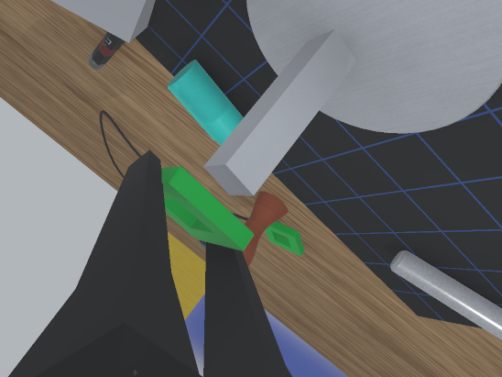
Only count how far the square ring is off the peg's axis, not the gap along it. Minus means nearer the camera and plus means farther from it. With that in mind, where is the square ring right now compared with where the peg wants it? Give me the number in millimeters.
-1.5 mm
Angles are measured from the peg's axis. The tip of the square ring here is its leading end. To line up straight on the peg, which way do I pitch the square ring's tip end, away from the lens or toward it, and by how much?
Away from the lens, 2°
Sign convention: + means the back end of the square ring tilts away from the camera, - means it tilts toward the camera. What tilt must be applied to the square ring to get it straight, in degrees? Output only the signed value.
-2
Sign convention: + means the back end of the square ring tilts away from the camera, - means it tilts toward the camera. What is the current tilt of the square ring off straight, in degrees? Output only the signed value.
+2
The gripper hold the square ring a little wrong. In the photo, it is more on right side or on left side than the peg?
Left side
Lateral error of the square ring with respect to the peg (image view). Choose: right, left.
Left
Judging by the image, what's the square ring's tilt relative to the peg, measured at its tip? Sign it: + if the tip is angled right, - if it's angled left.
-3°
